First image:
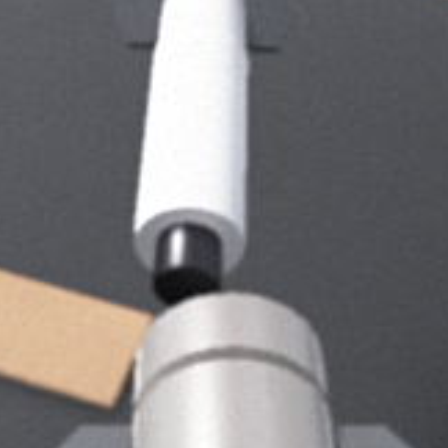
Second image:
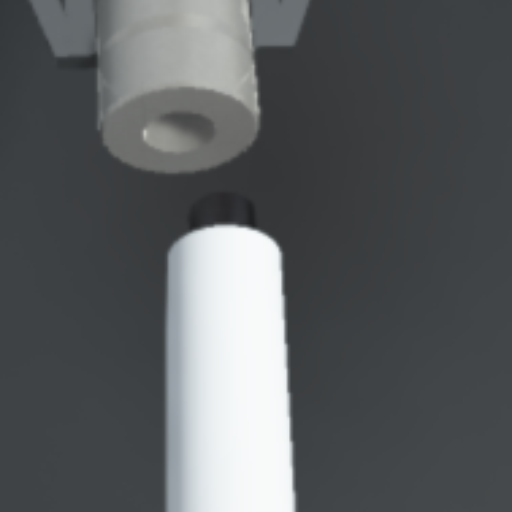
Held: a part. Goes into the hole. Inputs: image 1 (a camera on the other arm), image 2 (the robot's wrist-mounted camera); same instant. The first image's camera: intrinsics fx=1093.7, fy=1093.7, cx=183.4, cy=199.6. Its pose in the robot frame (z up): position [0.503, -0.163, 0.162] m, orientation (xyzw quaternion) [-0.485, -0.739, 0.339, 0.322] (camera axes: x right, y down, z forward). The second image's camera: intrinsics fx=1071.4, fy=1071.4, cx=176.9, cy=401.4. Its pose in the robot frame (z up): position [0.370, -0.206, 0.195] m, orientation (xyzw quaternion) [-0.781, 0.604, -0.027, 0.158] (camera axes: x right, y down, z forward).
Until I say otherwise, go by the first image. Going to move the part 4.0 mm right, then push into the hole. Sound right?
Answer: Not yet. Swing the part's rear end 3 deg left and 8 deg farther from the camera, pivoting on its tip. Then make that move, and push it straight in.
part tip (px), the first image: (186, 289)
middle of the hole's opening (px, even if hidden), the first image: (228, 360)
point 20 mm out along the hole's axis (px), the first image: (222, 231)
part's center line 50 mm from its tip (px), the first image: (204, 10)
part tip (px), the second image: (222, 211)
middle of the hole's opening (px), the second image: (179, 132)
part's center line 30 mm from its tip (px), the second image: (229, 469)
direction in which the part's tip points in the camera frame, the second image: [0.00, -0.89, 0.45]
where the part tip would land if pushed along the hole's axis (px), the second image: (216, 129)
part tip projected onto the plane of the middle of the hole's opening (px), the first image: (186, 358)
